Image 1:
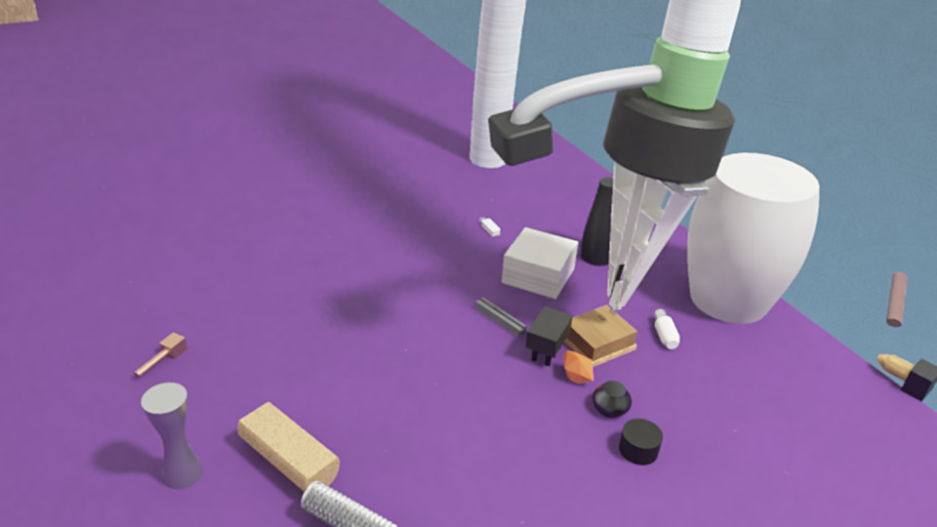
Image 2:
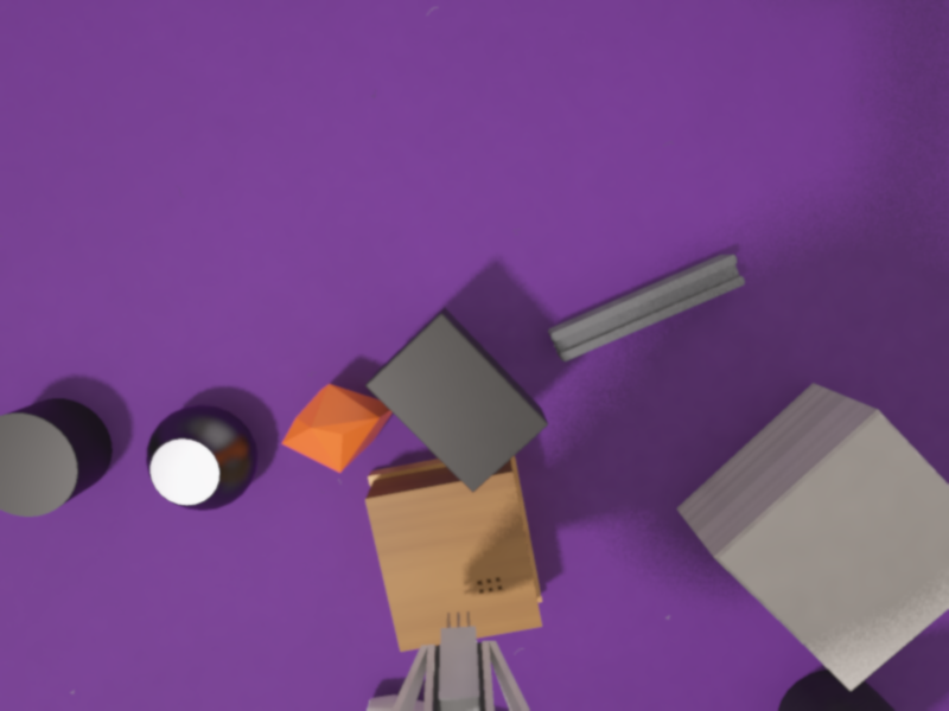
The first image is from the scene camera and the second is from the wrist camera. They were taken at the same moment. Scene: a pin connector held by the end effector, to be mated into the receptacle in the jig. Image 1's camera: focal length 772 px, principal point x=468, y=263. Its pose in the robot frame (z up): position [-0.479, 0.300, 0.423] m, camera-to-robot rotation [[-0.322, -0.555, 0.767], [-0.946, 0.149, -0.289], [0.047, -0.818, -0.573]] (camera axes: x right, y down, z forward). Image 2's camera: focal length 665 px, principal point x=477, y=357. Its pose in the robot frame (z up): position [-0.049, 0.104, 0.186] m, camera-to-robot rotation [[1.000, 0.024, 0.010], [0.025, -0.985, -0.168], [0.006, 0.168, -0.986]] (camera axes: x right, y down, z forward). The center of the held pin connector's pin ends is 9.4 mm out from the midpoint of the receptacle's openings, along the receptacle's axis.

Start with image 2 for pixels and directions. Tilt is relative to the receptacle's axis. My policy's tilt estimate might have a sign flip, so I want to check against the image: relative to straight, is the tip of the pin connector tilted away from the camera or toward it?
The tip is tilted toward the camera.

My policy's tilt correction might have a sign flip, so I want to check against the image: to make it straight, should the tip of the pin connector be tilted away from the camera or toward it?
The tip should be tilted away from the camera.

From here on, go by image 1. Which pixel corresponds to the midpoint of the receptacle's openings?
x=602, y=317

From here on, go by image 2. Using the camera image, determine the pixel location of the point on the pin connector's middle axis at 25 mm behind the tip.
x=459, y=692

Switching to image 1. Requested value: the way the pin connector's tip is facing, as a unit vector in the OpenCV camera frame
[-0.15, 0.85, 0.51]

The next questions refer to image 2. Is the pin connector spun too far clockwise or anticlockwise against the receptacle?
clockwise

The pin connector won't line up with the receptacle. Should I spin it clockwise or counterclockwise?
Spin it 8° counterclockwise.

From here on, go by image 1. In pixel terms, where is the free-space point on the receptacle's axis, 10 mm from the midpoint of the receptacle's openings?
x=603, y=308

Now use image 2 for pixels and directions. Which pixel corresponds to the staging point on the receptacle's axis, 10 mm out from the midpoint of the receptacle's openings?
x=490, y=605

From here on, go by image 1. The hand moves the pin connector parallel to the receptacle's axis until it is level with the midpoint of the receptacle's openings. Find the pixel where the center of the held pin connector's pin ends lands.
x=610, y=322

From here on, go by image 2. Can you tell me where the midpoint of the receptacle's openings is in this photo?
x=489, y=585

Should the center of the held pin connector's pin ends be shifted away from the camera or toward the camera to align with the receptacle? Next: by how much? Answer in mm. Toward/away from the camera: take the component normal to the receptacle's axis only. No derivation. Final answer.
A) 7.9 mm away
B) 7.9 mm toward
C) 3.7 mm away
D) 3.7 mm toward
D

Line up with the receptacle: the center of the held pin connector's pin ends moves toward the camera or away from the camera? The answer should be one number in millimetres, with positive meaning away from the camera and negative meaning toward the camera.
-3.7

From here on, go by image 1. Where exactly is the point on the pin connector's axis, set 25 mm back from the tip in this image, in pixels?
x=620, y=288

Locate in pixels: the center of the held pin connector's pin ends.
x=612, y=314

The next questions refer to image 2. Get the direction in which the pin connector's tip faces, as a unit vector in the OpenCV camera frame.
[-0.04, -0.29, 0.96]

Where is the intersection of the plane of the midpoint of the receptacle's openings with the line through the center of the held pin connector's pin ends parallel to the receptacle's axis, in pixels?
x=459, y=598

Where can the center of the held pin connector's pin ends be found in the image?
x=458, y=617

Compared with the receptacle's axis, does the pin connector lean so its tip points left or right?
left

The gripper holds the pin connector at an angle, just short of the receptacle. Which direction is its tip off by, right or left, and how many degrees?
Left, 2 degrees
